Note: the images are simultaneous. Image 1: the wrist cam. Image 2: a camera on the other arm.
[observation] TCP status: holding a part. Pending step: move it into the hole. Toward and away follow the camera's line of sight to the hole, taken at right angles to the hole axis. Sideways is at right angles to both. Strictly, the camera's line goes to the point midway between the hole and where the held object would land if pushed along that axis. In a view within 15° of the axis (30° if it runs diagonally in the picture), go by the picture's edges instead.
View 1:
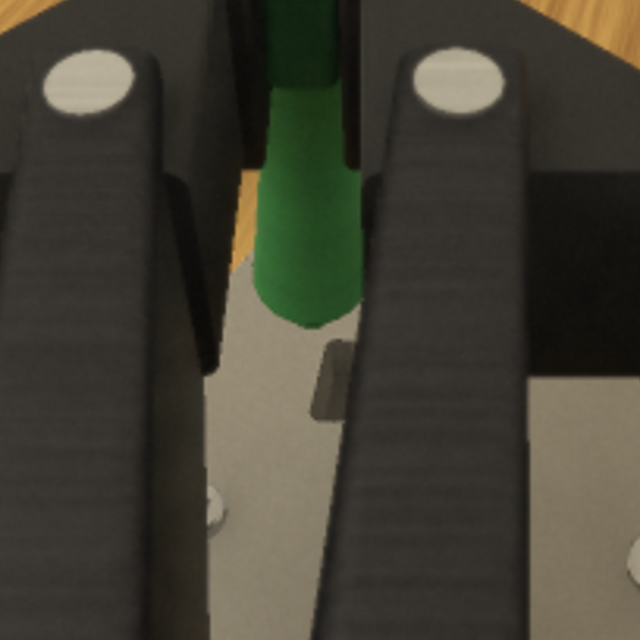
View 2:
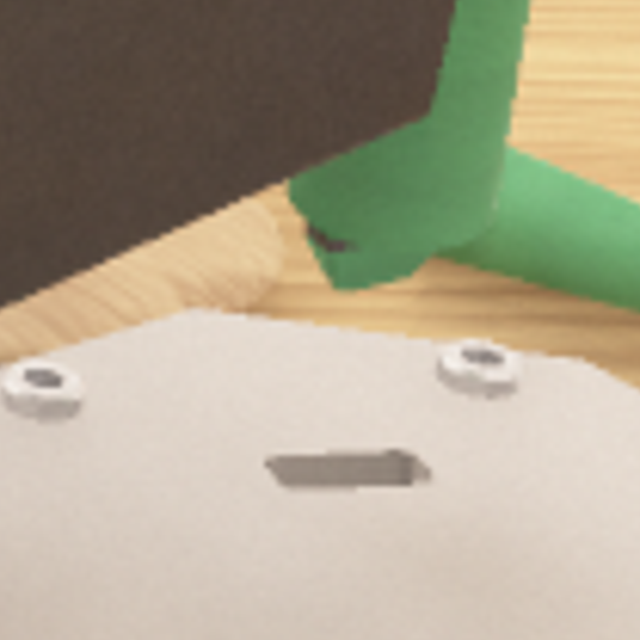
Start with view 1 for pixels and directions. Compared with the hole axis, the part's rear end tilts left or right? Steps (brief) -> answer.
Leading end at (313,307)
30 mm back along its center line: (308,104)
If it were straight, that would be at (262,83)
The difference has a component of 39.8 px right
At about 11.48 px/mm, that's 39.8 / 11.48 = 3.5 mm
Its rear end leans asin(3.5 / 30) = 7° that way, so its leading end points left
Answer: Right

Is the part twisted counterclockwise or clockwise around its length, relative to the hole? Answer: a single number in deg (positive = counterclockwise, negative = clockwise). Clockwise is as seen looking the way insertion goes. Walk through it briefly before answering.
Across its leading end, its midline runs from (304,307) to (321,307)
Matched to the hole, that would run from (304,306) to (321,309)
So it's rolled about 10° counterclockwise
Answer: 10

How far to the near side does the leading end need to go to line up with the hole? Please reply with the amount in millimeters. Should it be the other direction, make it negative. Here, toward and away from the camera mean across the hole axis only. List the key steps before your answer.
View 1: leading end at (313,307), hole at (335,379)
View 2: leading end at (369,278), hole at (349,470)
Let g be the gap along the axis, d the offset away from view 1's camera, and s the offset to the right in view 1
s ≈ -0.7 mm
In view 1 it looks 7.3 mm out along the axis: 0.6 g + 0.8 d = 7.3
In view 2 it looks 11.9 mm out along the axis: 0.87 g + 0.39 d - 0.29 s = 11.9
Solving: g = 14.1 mm, d = -1.4 mm
Answer: -1.4

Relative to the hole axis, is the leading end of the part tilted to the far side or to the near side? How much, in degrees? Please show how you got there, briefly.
Leading end at (313,307)
30 mm back along its center line: (308,104)
If it were straight, that would be at (262,83)
The difference has a component of 26.7 px to the near side
At about 7.21 px/mm, that's 26.7 / 7.21 = 3.7 mm
Its rear end leans asin(3.7 / 30) = 7° that way, so its leading end points to the far side
Answer: 7° to the far side

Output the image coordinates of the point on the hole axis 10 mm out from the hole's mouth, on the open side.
(322,320)

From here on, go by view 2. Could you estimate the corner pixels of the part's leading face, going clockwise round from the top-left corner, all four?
(325,279), (398,262), (413,277), (340,294)

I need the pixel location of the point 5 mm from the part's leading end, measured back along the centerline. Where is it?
(385,213)

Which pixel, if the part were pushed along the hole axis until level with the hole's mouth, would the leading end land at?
(325,470)

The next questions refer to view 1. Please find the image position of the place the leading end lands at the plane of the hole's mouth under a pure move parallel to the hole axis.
(332,392)
